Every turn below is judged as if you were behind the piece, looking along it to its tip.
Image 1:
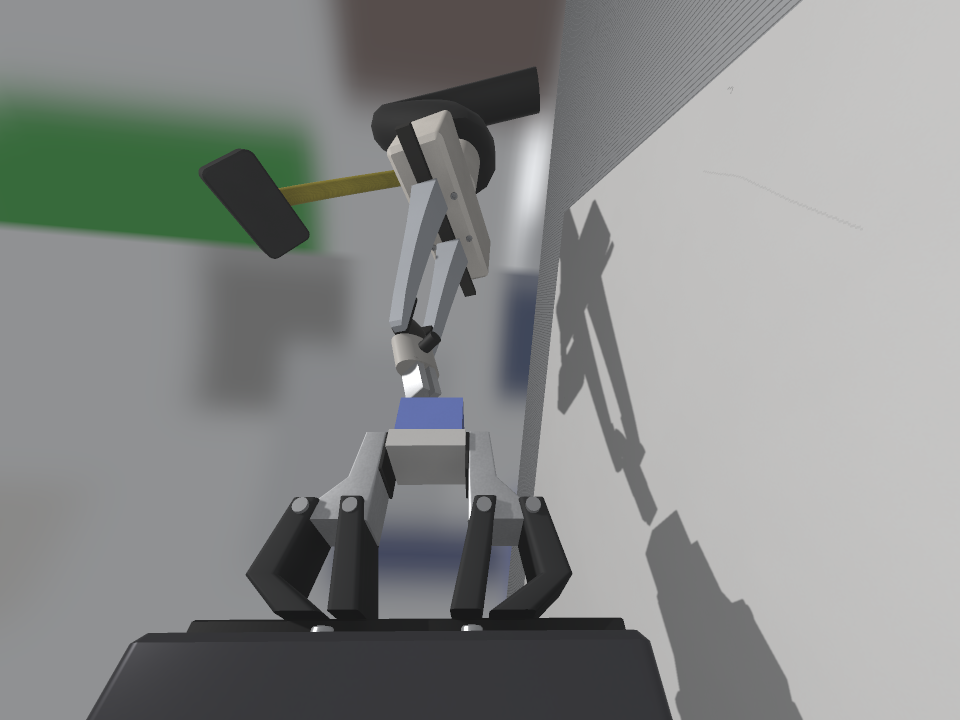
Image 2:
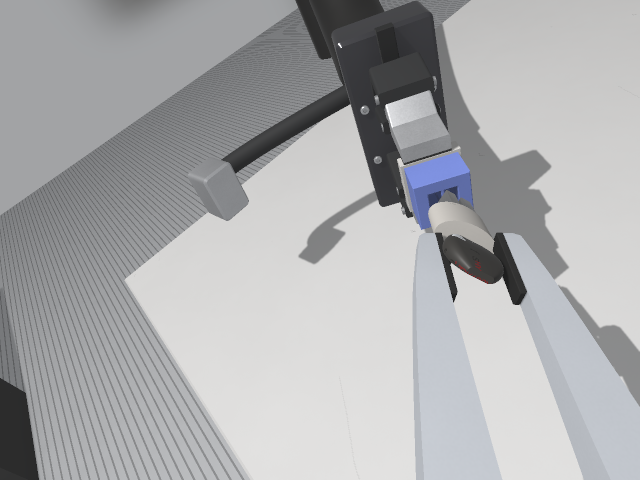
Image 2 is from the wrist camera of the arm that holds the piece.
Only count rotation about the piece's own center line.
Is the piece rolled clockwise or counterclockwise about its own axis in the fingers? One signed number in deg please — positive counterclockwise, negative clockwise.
-26
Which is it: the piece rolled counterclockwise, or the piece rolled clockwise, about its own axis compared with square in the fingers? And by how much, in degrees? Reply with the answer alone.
26° clockwise
